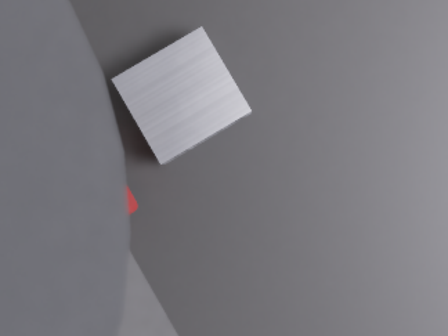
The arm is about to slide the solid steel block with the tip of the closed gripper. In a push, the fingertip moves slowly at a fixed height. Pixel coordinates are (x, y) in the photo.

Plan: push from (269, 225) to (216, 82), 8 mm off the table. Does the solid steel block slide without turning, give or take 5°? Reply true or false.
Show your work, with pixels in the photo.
In the photo, it goes mostly up.
The center of mass is at (183, 96).
The push's line passes right of the center of mass.
Pushing up, right of the center of mass, turns it counterclockwise.
Answer: false
